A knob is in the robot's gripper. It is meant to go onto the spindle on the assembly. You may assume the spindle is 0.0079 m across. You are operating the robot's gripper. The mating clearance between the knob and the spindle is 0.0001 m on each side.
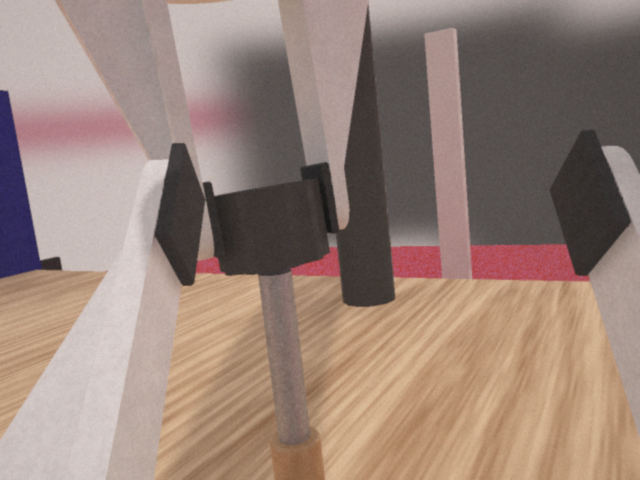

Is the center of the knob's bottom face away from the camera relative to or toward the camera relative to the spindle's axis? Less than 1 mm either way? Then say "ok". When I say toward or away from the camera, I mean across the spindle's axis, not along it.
Toward

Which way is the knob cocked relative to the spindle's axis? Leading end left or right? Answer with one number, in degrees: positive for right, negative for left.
3

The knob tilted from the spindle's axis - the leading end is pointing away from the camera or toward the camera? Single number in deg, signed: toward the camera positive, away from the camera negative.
1
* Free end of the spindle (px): (274, 272)
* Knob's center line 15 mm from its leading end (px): (263, 196)
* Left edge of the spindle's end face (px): (257, 274)
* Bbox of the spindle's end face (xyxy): [257, 268, 291, 276]
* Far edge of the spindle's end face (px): (274, 268)
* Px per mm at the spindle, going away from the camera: 0.9
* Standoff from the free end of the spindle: 3 mm
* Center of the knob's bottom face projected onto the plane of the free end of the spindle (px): (277, 273)
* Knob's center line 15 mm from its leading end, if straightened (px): (267, 196)
